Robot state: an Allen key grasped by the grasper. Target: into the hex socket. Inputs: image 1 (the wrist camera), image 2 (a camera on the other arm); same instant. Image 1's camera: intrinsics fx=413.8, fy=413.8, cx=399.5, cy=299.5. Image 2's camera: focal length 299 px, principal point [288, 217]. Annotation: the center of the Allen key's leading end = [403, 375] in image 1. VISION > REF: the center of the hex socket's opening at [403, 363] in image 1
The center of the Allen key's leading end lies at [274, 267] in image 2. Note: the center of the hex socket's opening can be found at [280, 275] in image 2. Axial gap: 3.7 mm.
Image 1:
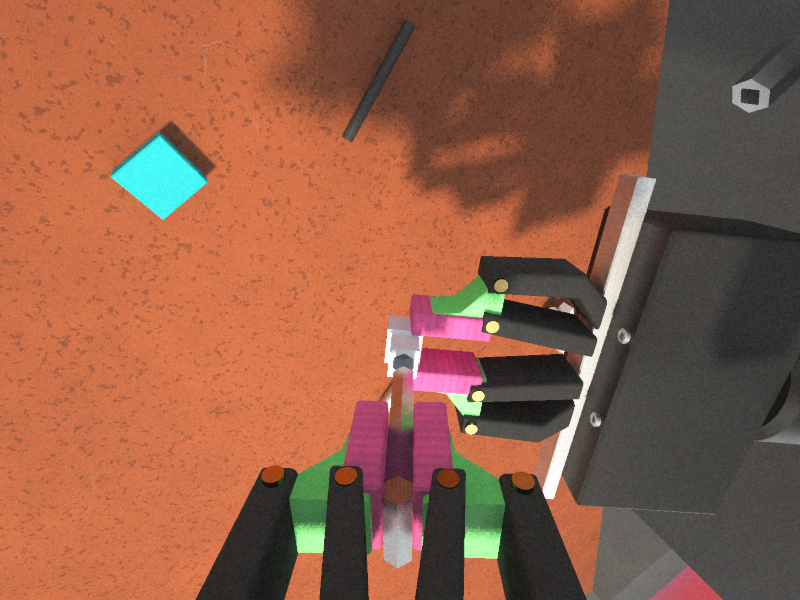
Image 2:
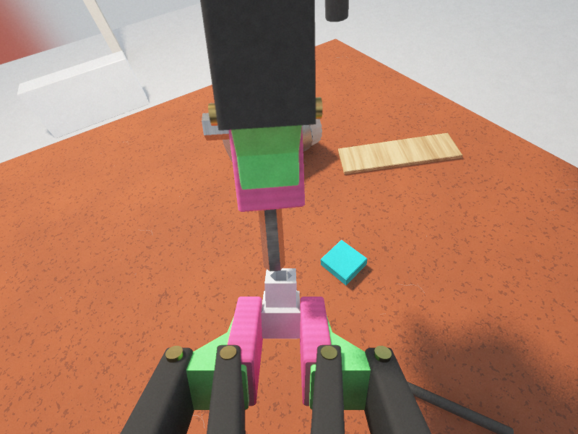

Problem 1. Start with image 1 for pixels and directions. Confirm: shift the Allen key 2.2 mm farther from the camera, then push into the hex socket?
No. That move goes the wrong way. Tilt the Allen key's back end 3.0° closer to the camera, pivoting on its tip. Turn it 6.0° clockwise, as seen from its back end. Shift the Allen key 2.2 mm closer to the camera. Then push it straight in.
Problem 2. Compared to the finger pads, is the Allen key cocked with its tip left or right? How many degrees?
0.0°
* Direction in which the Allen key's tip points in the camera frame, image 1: [0.03, -0.42, 0.91]
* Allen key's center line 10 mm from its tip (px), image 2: [272, 241]
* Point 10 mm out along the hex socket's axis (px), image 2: [280, 250]
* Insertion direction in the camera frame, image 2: [0.00, 0.93, 0.37]
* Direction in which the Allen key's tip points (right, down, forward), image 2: [0.05, 0.93, 0.36]
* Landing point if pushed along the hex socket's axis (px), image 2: [274, 276]
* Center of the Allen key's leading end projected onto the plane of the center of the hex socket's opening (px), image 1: [403, 369]
